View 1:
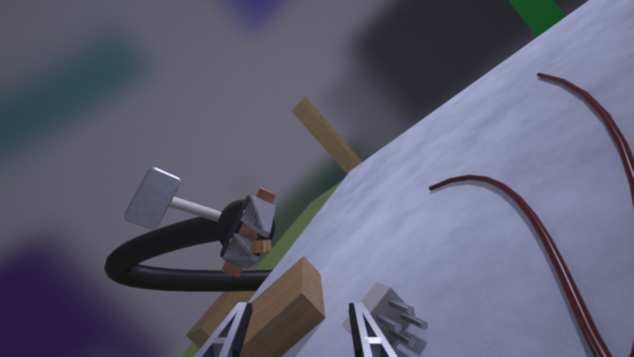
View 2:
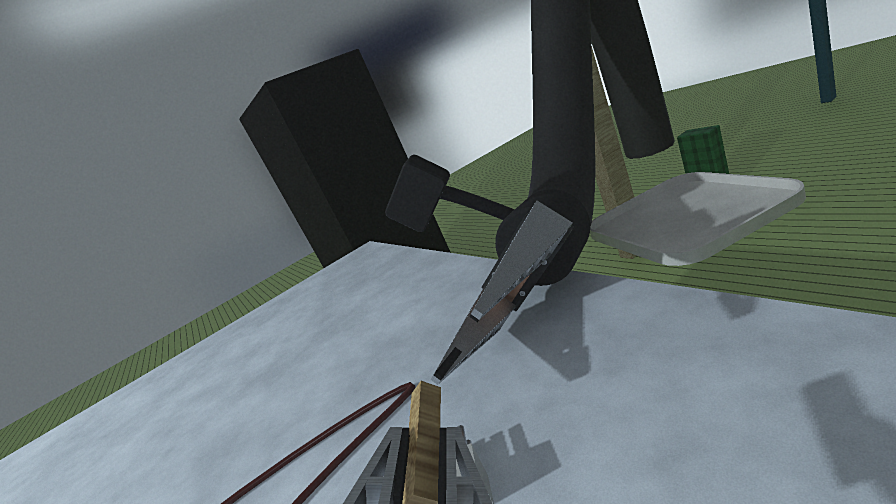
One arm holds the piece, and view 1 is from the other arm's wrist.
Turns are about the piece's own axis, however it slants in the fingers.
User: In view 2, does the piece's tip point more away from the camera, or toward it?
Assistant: Away

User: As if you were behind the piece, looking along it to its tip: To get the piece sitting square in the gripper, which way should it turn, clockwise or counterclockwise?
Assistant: Counterclockwise

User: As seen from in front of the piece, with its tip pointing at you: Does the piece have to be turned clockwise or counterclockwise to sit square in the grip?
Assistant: Clockwise
